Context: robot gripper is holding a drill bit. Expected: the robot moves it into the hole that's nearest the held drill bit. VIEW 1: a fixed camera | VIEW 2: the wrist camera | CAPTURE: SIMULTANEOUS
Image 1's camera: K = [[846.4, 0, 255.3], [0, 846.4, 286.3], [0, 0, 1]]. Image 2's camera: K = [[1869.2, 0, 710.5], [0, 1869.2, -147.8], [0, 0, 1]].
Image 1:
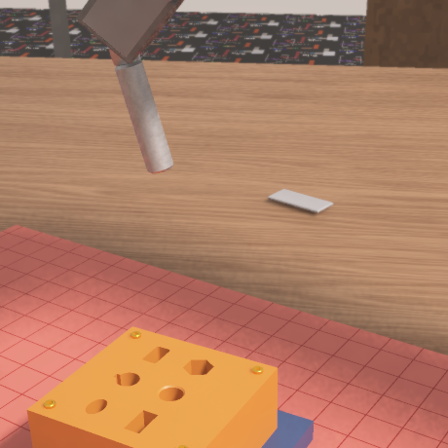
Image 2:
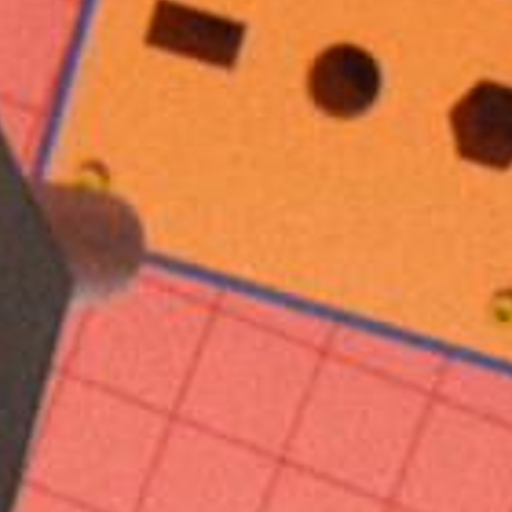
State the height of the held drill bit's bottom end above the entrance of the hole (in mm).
83.3 mm

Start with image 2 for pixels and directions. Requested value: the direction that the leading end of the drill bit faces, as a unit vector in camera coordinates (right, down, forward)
[0.03, 0.23, 0.97]

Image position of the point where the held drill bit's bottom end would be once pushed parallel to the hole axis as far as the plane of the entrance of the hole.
(339, 90)

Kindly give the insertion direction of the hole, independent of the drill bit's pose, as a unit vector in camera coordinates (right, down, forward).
[0.02, -0.01, 1.00]

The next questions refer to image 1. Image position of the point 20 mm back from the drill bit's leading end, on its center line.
(141, 106)

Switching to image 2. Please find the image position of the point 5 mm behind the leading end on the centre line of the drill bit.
(68, 244)

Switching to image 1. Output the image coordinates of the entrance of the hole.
(171, 393)

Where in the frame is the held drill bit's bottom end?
(161, 169)

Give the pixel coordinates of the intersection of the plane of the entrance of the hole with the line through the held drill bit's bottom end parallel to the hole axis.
(174, 394)

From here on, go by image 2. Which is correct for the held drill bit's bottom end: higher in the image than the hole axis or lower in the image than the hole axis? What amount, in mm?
lower, 1.3 mm

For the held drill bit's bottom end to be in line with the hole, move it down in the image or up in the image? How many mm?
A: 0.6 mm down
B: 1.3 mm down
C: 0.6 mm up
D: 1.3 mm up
D

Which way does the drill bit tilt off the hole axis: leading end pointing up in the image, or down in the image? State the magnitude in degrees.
down, 14.1°

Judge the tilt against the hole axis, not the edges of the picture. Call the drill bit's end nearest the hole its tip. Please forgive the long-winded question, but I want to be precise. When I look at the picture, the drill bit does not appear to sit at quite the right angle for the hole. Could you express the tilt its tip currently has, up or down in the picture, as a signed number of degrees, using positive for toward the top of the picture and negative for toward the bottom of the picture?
-14.1°

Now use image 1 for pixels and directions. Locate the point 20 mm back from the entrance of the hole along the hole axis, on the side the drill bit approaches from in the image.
(168, 344)

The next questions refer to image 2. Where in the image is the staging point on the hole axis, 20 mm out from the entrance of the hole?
(304, 104)

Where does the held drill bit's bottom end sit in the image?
(92, 246)

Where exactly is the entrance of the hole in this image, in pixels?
(344, 79)
